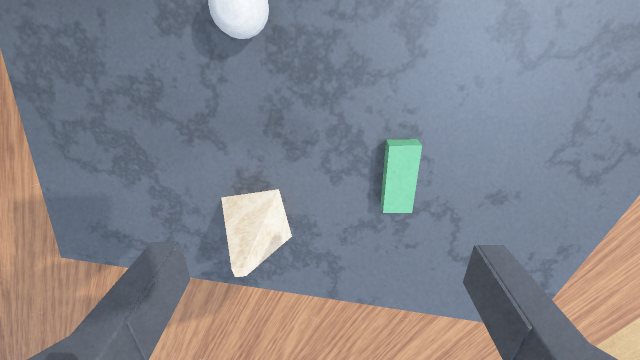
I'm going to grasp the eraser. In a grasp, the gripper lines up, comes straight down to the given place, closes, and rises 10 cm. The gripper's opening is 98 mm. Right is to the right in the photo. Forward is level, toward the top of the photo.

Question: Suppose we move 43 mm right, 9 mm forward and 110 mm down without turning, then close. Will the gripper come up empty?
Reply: Yes.

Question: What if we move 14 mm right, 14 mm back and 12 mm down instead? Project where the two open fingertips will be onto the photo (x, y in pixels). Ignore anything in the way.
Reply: (238, 265) and (480, 267)

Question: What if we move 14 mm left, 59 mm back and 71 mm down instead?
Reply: (228, 250) and (378, 252)
